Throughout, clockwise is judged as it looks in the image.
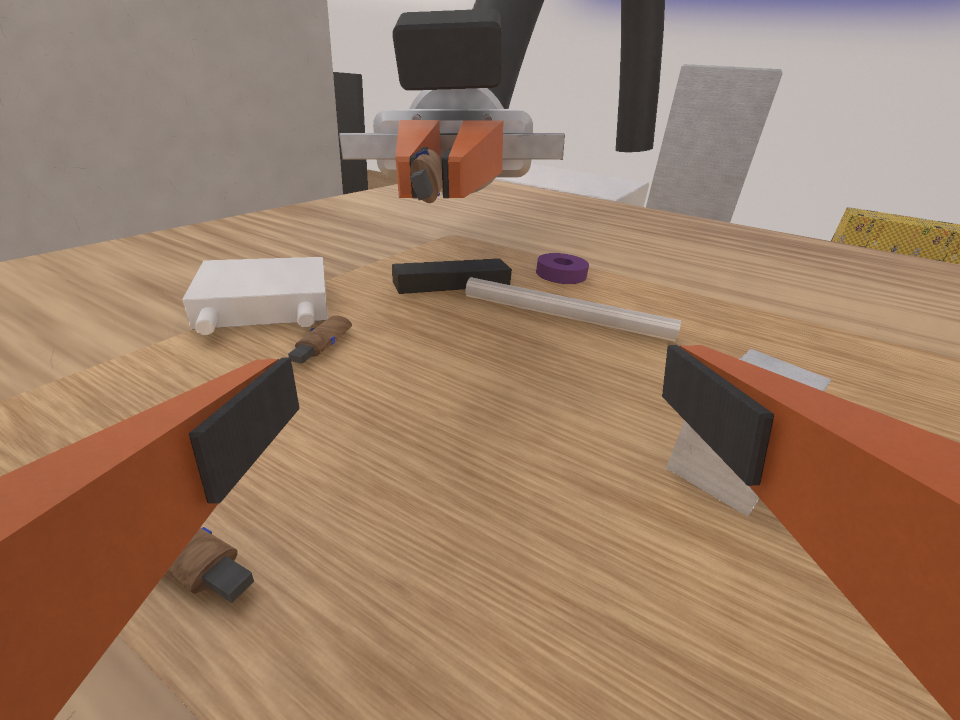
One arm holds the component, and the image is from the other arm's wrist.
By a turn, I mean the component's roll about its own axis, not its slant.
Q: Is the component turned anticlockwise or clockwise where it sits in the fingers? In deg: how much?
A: Anticlockwise, 18°
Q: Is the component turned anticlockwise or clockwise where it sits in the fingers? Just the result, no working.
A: Anticlockwise
